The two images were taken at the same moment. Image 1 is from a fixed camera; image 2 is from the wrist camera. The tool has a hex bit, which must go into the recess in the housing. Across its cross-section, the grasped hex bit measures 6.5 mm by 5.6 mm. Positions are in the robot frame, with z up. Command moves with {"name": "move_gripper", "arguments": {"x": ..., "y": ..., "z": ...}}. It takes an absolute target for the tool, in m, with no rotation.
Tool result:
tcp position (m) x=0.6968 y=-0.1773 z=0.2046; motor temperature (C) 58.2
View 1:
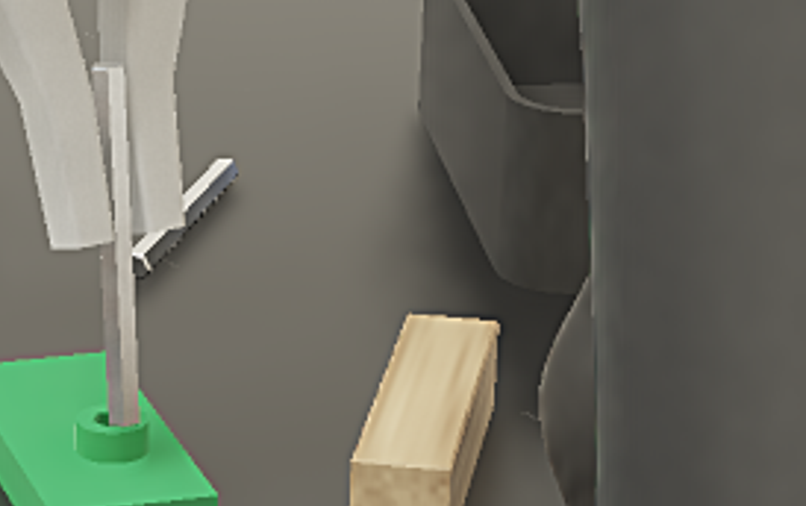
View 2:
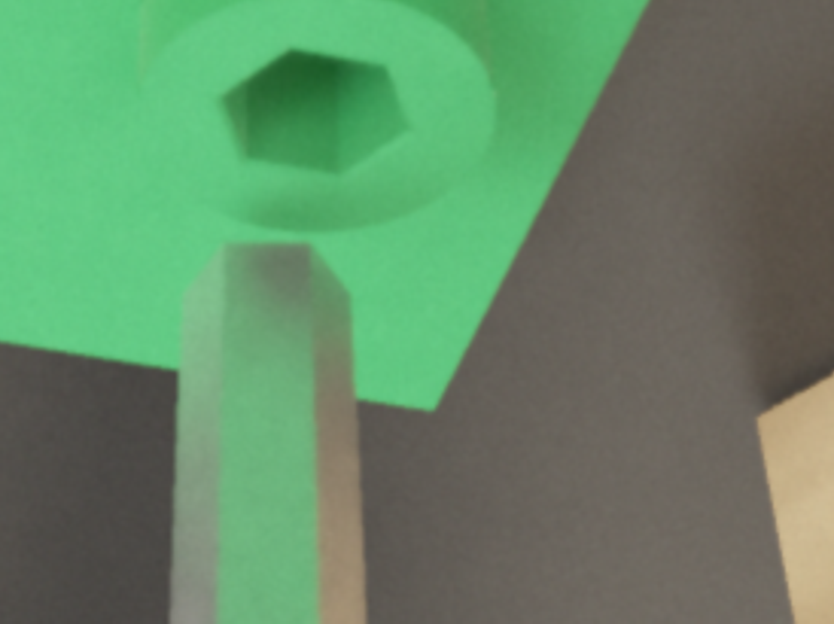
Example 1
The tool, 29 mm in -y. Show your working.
Now at x=0.6968 y=-0.1773 z=0.2046
Move by x=0.0000 y=-0.0290 z=0.0000
x: 0.6968 + 0.0000 = 0.6968
y: -0.1773 - 0.0290 = -0.2063
z: 0.2046 + 0.0000 = 0.2046
=> {"name": "move_gripper", "arguments": {"x": 0.6968, "y": -0.2063, "z": 0.2046}}
